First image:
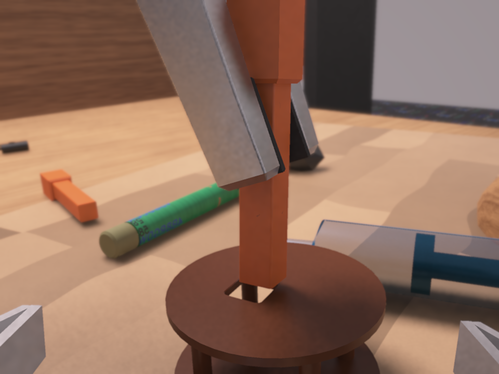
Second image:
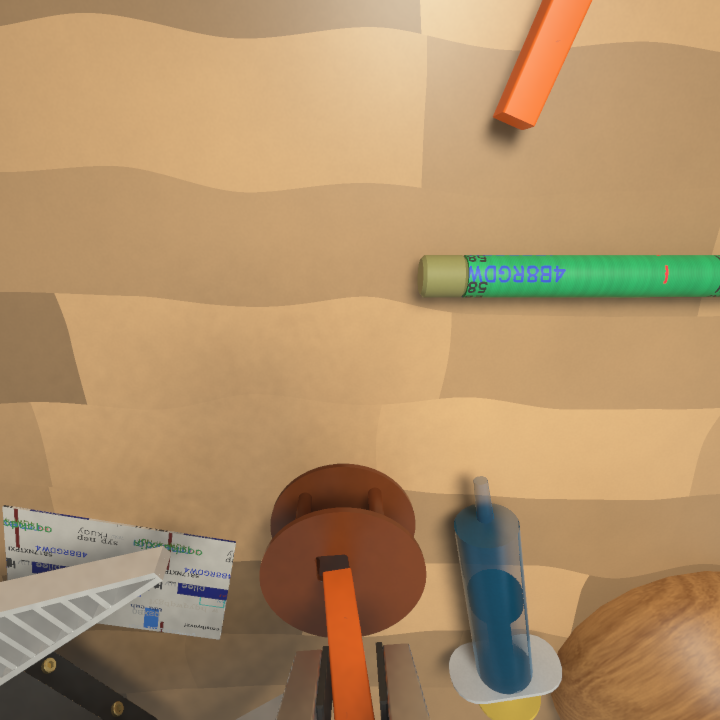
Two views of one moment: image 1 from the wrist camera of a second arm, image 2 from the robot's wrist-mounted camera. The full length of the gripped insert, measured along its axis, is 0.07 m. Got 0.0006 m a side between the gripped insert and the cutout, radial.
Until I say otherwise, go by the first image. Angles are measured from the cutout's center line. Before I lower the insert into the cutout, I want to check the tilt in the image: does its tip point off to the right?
No
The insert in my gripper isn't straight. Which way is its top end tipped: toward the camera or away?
Away from the camera.
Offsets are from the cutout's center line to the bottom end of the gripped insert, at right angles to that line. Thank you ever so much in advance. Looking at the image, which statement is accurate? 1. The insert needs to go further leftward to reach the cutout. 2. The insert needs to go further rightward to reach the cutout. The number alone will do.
1
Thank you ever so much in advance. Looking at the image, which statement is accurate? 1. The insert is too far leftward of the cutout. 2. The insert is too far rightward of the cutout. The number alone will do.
2
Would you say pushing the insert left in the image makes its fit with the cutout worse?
No
